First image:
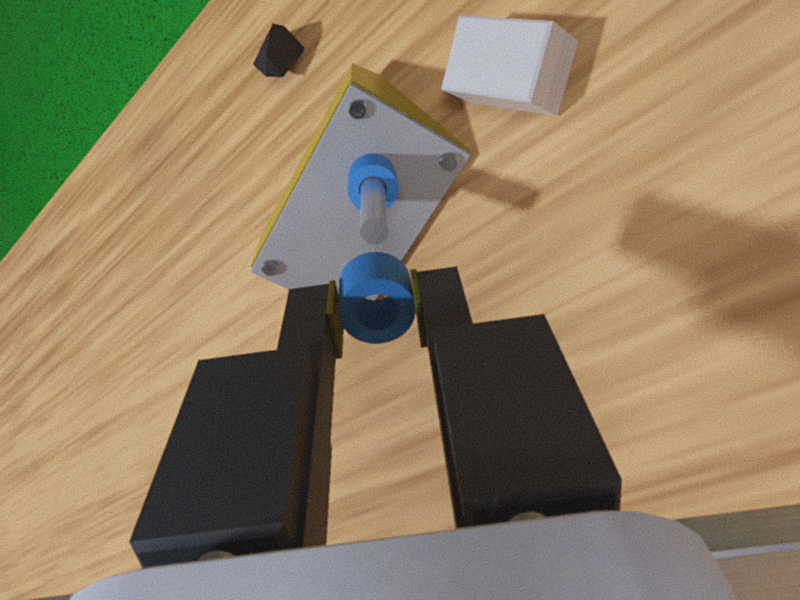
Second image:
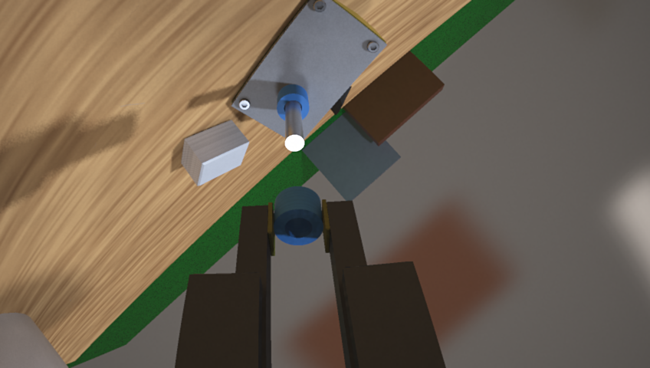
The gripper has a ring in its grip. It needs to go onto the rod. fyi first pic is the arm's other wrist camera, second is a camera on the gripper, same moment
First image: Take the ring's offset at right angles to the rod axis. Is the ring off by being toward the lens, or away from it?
Toward the lens, 3.0 mm.

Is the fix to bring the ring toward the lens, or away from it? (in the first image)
Away from the lens, 3.0 mm.

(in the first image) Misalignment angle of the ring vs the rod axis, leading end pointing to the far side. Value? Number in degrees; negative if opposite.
-2

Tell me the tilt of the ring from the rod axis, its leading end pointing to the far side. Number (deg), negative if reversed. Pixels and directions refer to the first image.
-2
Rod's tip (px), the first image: (374, 231)
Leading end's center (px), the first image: (374, 283)
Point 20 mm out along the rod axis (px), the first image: (375, 263)
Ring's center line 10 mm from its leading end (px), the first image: (376, 306)
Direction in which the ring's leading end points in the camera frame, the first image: [-0.07, -0.54, 0.84]
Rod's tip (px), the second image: (294, 143)
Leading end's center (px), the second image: (297, 204)
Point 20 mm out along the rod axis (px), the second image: (296, 171)
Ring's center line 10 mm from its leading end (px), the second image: (298, 223)
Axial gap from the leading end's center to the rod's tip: 35.6 mm
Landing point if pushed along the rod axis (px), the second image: (294, 149)
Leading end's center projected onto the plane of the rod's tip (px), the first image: (372, 221)
